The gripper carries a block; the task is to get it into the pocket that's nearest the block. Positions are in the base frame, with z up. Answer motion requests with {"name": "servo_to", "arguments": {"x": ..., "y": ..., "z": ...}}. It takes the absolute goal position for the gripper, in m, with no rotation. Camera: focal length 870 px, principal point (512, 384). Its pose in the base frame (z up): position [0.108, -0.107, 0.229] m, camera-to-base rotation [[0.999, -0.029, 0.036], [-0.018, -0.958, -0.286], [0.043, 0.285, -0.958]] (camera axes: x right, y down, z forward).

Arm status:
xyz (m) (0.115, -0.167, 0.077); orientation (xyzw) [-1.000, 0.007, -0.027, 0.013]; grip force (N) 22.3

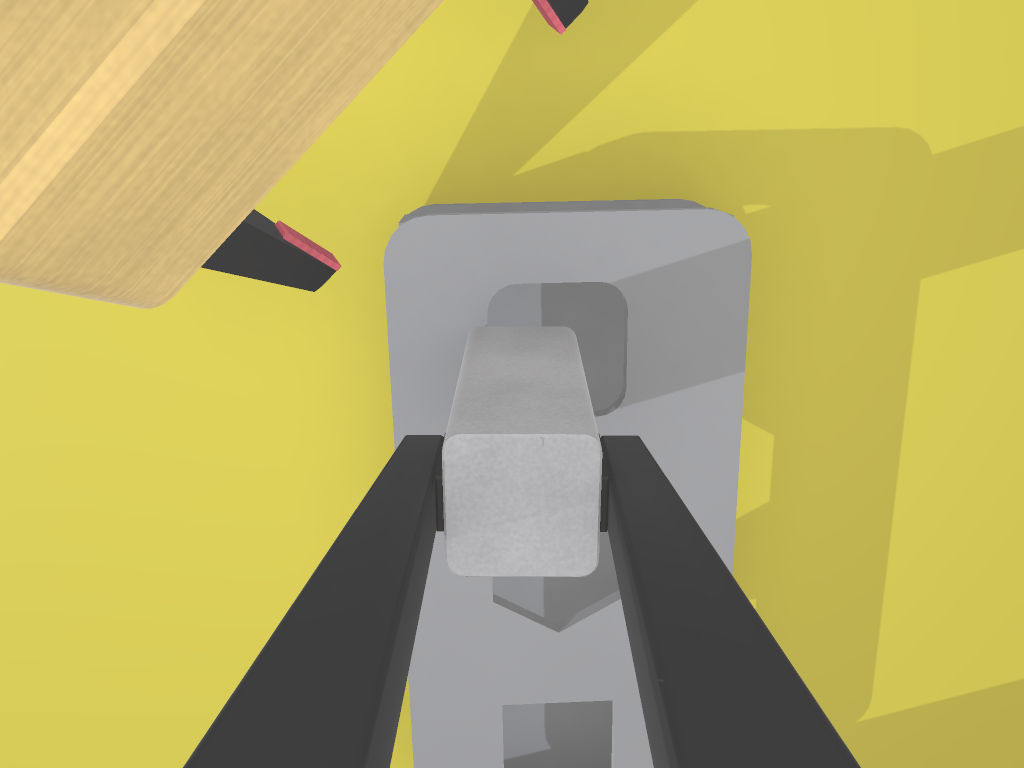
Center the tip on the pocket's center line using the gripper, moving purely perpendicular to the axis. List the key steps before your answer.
Now at (0.115, -0.167, 0.077)
Move by (0.009, 0.006, 0.000)
x: 0.115 + 0.009 = 0.124
y: -0.167 + 0.006 = -0.161
z: 0.077 + 0.000 = 0.077
Answer: {"name": "servo_to", "arguments": {"x": 0.124, "y": -0.161, "z": 0.077}}

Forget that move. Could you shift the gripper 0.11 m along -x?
{"name": "servo_to", "arguments": {"x": 0.005, "y": -0.167, "z": 0.077}}
